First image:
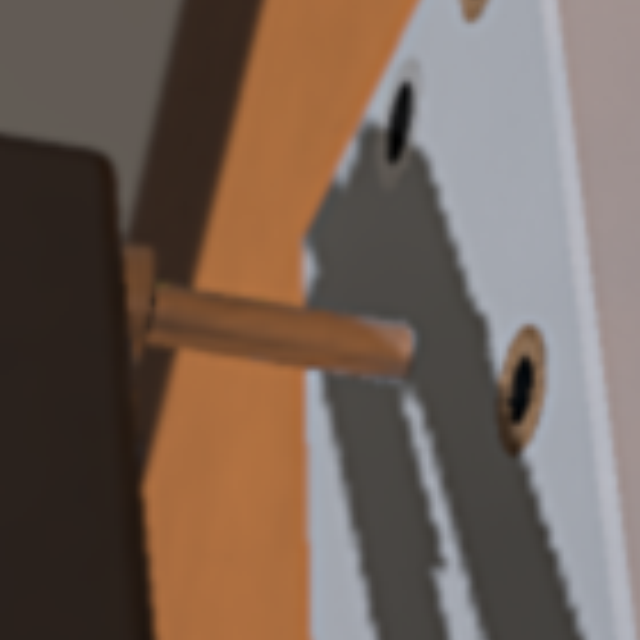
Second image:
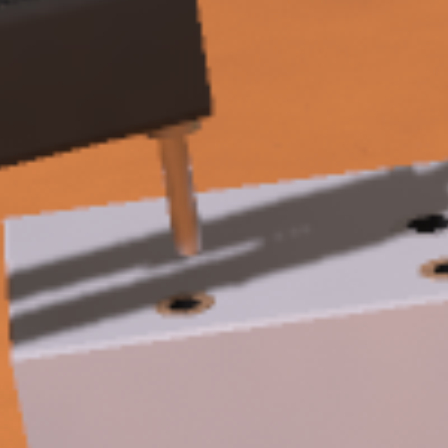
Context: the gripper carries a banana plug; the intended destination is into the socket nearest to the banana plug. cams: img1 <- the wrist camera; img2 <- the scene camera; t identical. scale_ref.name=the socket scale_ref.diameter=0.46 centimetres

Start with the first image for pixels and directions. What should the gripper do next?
Shift the banana plug 1.1 mm down in the image and 1.8 mm toward the camera. Then push it straight in.
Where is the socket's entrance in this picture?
[521, 390]
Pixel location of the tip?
[409, 355]
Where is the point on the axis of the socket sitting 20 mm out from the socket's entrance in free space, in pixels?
[217, 341]
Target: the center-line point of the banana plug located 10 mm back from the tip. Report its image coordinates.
[259, 330]
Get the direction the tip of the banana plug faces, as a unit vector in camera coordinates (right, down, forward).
[0.99, 0.16, 0.04]
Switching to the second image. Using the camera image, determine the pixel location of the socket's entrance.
[184, 305]
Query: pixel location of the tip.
[190, 254]
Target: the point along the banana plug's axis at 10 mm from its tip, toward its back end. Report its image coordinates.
[179, 185]
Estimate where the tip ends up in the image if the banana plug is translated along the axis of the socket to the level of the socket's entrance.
[197, 301]
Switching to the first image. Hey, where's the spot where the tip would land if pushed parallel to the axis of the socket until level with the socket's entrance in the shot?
[514, 372]
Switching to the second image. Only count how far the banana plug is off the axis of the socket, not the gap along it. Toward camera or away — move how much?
0.9 mm toward the camera.
